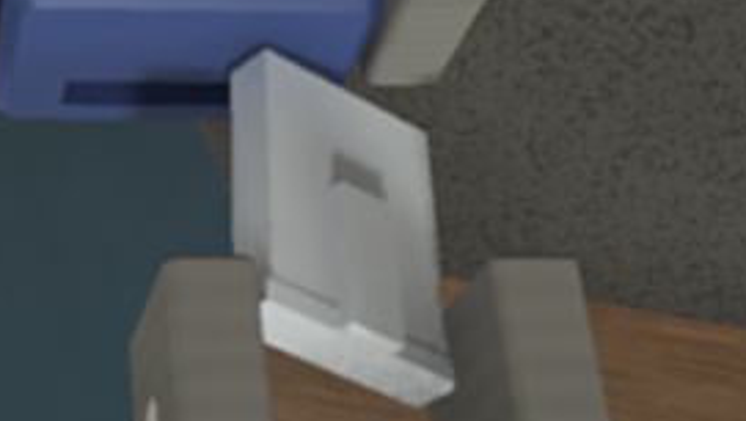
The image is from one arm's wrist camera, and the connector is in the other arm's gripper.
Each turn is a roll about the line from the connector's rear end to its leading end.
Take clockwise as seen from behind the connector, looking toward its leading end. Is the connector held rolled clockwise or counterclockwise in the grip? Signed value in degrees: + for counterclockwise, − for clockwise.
-31
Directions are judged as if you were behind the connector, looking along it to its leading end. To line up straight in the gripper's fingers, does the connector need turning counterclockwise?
Yes
